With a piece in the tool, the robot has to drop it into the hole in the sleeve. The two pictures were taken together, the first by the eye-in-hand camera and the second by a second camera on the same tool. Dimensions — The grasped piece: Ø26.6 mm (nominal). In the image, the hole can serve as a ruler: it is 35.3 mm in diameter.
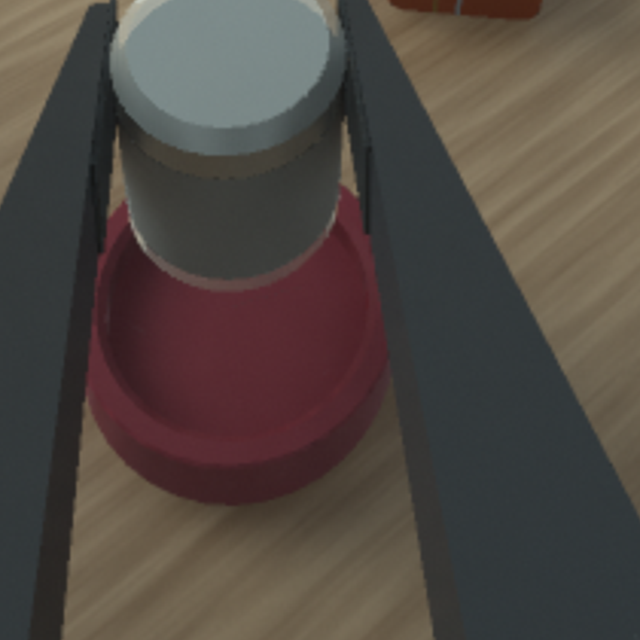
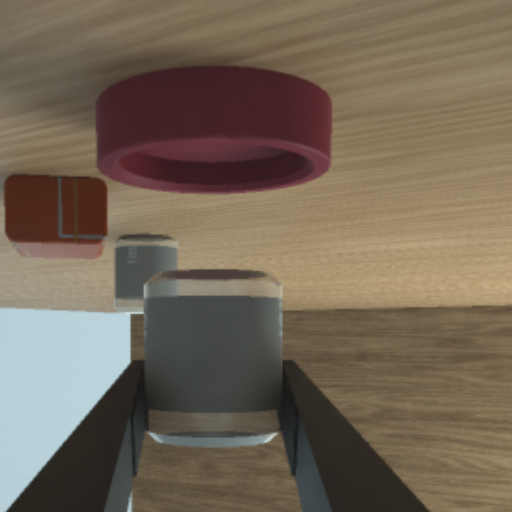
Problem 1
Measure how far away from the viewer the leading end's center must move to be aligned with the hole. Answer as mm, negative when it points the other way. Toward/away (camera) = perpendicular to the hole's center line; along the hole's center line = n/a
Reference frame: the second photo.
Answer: -2.3
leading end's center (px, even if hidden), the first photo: (234, 197)
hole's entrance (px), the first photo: (237, 292)
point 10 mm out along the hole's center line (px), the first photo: (236, 253)
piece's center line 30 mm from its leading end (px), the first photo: (229, 49)
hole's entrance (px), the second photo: (213, 170)
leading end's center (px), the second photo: (213, 274)
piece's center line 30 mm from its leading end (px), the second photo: (213, 429)
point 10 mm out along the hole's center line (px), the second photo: (213, 224)
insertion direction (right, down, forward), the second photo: [0.00, -1.00, -0.06]
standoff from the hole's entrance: 19.2 mm
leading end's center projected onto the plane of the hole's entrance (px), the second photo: (213, 173)
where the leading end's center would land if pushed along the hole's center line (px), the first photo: (237, 276)
